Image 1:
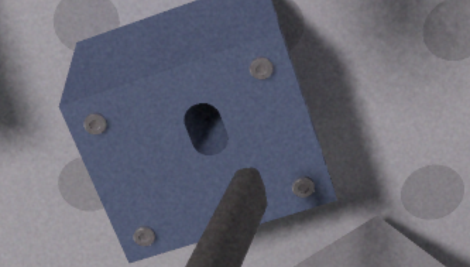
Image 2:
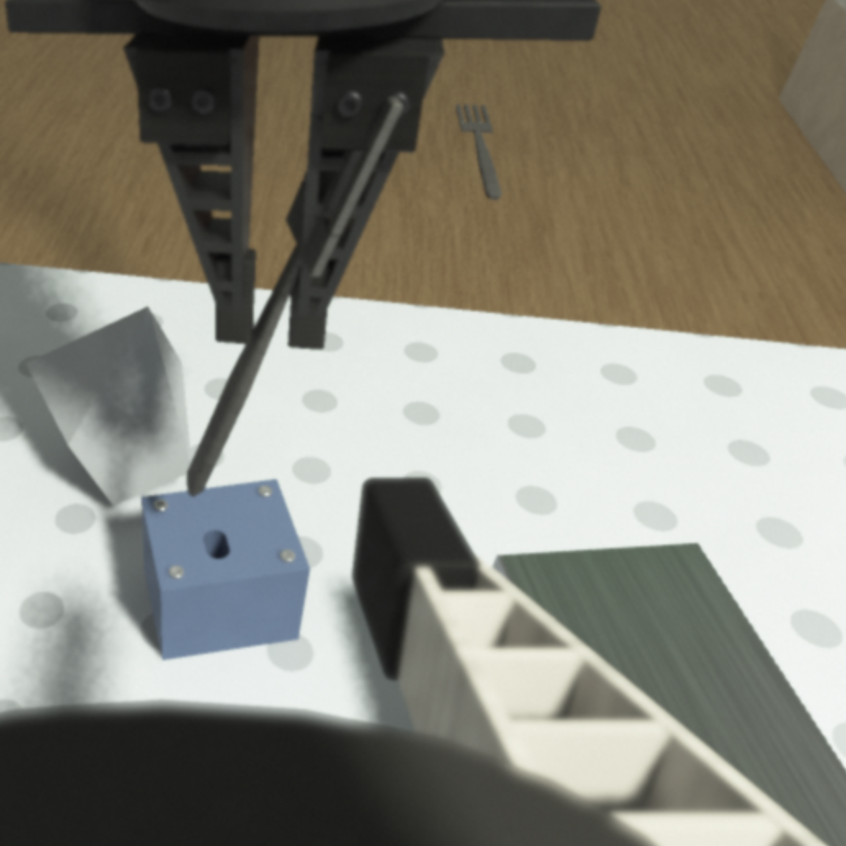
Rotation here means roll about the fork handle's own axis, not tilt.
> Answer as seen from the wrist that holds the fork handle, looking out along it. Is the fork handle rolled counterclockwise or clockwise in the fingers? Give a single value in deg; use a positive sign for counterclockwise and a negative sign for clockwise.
23.7

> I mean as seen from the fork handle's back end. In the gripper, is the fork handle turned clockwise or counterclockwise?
counterclockwise

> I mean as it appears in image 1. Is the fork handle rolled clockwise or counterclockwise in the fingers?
counterclockwise
